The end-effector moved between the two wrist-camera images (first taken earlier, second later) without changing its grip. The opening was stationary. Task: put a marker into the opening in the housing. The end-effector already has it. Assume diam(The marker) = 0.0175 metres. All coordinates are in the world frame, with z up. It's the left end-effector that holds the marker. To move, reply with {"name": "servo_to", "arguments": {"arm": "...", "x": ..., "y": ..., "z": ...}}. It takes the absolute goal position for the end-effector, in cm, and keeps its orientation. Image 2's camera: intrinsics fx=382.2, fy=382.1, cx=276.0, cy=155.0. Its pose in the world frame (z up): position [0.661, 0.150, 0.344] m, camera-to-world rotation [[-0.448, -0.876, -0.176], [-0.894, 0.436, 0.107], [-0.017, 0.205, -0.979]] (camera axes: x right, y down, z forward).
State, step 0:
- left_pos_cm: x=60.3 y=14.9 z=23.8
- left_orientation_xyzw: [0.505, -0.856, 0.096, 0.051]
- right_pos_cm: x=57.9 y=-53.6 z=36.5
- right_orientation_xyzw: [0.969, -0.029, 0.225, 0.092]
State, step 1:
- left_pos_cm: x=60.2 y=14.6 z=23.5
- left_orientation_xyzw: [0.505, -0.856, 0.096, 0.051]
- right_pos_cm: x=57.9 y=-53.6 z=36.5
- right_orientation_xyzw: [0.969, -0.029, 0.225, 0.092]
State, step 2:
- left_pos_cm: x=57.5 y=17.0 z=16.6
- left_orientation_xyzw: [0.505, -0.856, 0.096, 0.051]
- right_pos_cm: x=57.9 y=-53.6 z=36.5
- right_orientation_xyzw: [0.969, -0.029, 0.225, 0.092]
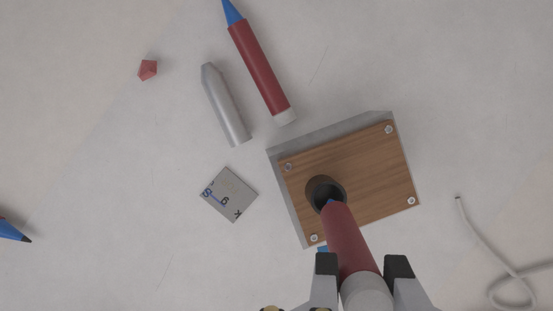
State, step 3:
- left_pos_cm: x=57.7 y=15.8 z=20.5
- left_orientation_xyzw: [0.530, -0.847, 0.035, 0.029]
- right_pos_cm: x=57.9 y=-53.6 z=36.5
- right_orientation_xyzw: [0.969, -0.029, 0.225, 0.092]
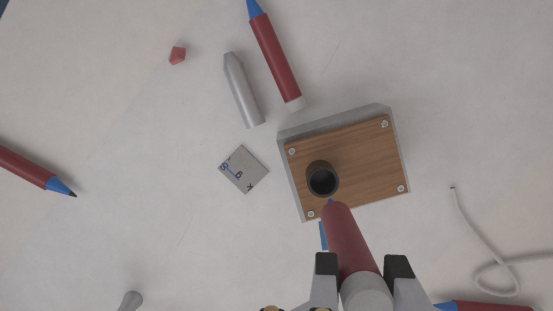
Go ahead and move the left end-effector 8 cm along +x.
{"name": "servo_to", "arguments": {"arm": "left", "x": 65.7, "y": 15.8, "z": 20.5}}

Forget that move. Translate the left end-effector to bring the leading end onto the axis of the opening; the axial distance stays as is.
{"name": "servo_to", "arguments": {"arm": "left", "x": 57.7, "y": 15.8, "z": 20.5}}

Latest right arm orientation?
[0.969, -0.029, 0.225, 0.092]
